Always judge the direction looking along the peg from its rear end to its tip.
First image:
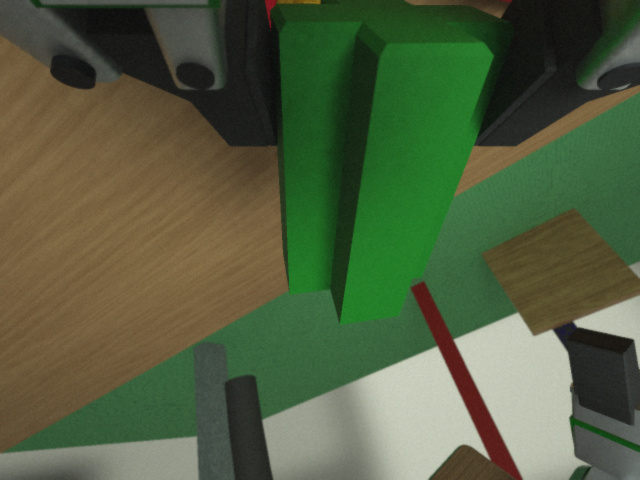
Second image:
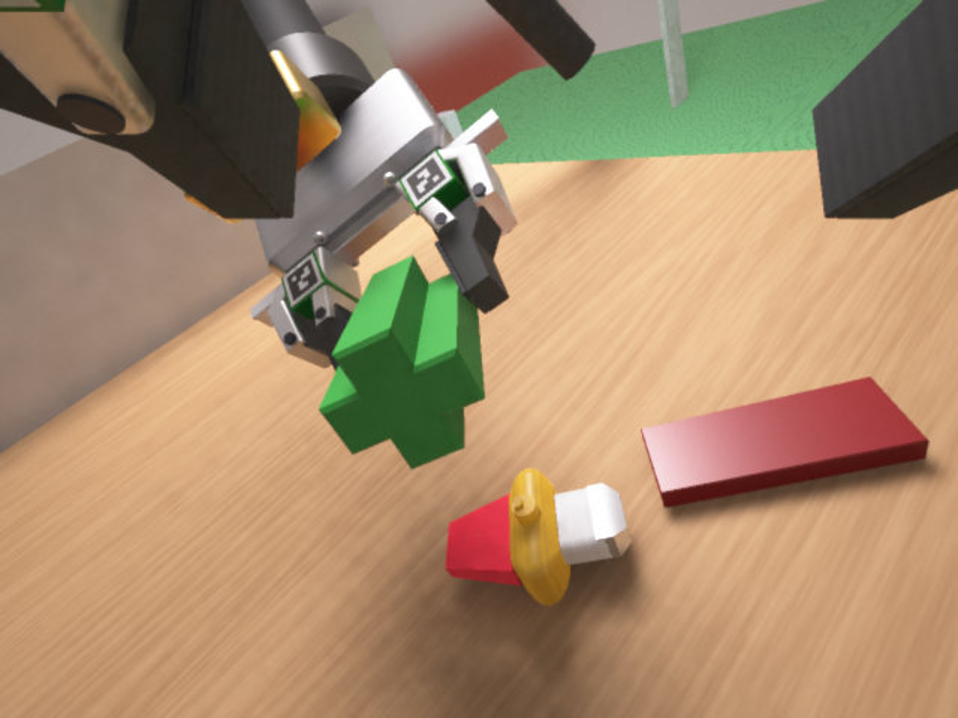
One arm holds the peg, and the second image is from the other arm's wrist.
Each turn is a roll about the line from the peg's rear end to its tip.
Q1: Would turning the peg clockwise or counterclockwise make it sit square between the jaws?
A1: clockwise
